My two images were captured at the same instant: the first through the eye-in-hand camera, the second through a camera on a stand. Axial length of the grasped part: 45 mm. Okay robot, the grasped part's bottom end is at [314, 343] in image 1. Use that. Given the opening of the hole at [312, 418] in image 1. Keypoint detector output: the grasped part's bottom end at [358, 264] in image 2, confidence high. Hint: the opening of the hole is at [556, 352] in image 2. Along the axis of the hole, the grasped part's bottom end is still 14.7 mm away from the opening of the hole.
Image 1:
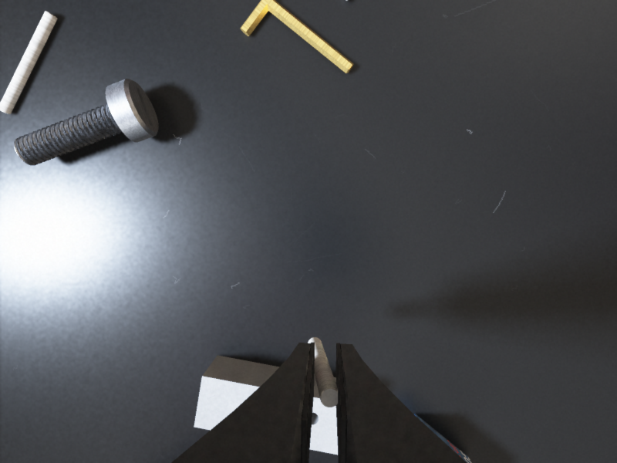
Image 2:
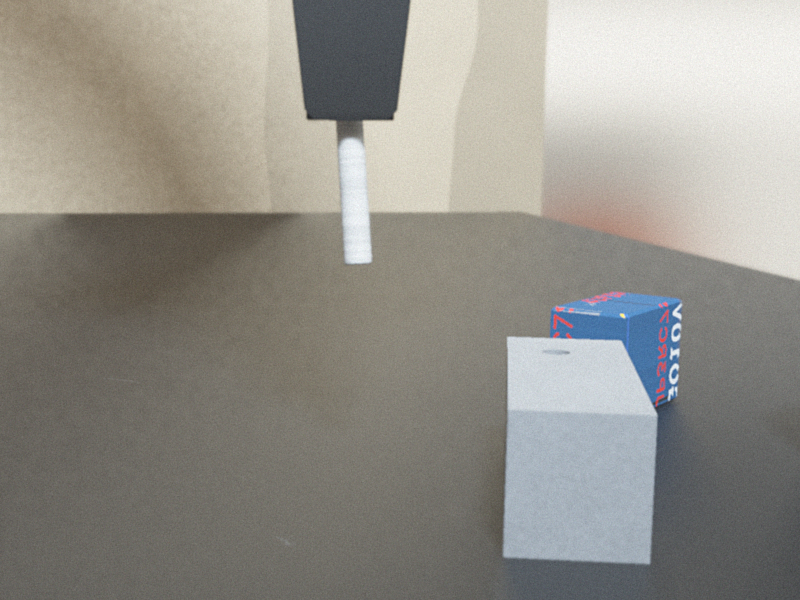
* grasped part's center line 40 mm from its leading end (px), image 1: [327, 389]
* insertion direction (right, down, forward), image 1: [0.04, -0.07, 1.00]
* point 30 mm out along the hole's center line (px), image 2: [563, 176]
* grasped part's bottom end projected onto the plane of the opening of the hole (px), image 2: [356, 350]
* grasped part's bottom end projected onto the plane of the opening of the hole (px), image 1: [315, 330]
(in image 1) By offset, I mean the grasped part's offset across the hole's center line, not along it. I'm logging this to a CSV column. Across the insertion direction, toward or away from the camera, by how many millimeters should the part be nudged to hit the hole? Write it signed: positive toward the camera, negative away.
-34.1
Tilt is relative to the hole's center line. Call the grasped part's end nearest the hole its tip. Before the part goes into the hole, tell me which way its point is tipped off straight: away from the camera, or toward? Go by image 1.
Away
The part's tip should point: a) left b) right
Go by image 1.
b
